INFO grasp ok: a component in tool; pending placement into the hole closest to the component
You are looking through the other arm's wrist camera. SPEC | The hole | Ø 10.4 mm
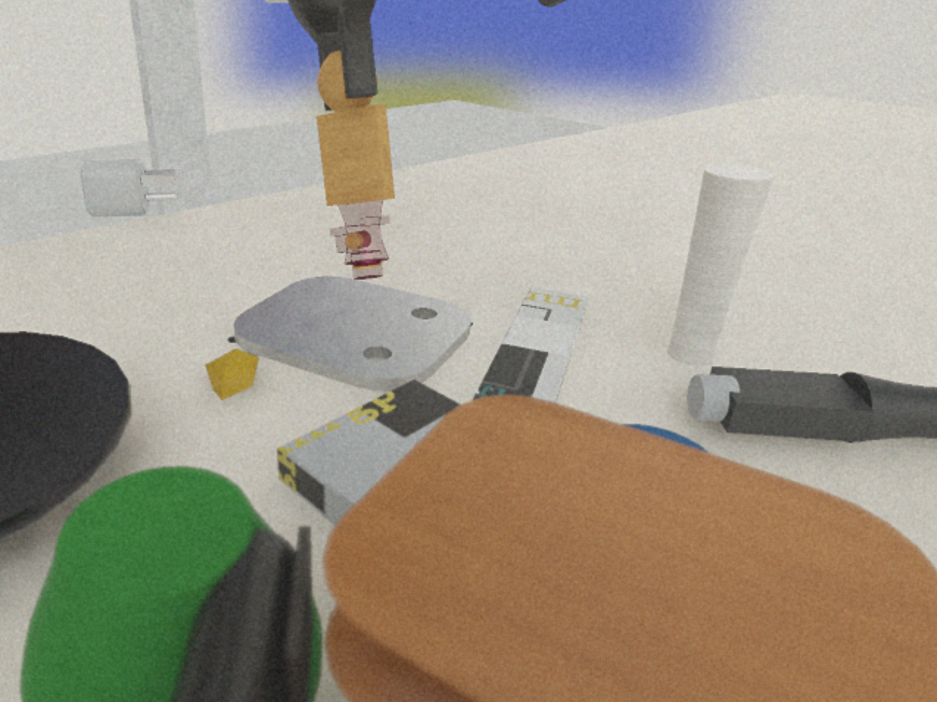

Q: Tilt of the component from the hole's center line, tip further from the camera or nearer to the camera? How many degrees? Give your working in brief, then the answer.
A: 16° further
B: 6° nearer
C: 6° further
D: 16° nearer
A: If it were straight, the component would be seen about 67° from end-on
It's seen about 83° from end-on
Its rear end leans 83 - 67 = 16° further from the camera, so its tip points nearer to the camera
=> D

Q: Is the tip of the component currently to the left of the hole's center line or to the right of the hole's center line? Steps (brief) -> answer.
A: Tip at (368, 277), hole at (377, 353)
Gap along the axis ≈ 29.0 mm
Pushed straight in, it lands at (367, 352)
Its miss has a component of 9.9 px to the left
Scale that way ≈ 2.83 px/mm
Offset = 9.9 / 2.83 = 3.5 mm
=> Left

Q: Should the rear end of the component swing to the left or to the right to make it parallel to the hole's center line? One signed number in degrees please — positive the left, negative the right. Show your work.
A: Tip at (368, 277)
50 mm back along its center line: (351, 122)
If it were straight, that would be at (370, 123)
The difference has a component of 19.6 px to the left
At about 3.23 px/mm, that's 19.6 / 3.23 = 6.1 mm
Its rear end leans asin(6.1 / 50) = 7° that way, so its tip points to the right
=> -7

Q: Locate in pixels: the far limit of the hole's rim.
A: (377, 346)

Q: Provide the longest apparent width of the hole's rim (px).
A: 29

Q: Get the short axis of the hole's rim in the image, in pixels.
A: 14

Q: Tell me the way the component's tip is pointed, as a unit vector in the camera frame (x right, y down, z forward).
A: [0.11, 0.97, 0.20]

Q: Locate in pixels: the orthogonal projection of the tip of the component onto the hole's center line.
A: (378, 277)
